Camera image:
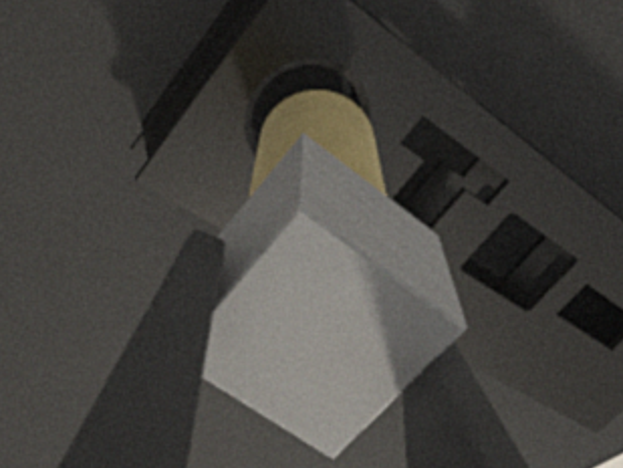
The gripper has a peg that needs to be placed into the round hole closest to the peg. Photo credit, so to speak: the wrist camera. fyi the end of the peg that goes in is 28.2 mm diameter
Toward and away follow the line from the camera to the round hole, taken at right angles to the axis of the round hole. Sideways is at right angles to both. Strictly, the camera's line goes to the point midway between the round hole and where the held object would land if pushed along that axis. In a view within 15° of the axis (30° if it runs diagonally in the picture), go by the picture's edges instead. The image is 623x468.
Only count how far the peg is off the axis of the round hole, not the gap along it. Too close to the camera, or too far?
Too far.
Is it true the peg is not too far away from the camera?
No
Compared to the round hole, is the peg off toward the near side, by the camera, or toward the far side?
Toward the far side, 2.1 mm.
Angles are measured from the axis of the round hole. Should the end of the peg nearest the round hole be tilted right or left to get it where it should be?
left
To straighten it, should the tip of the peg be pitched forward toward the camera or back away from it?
The tip should be pitched forward toward the camera.
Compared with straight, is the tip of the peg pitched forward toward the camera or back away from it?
The tip is pitched back away from the camera.
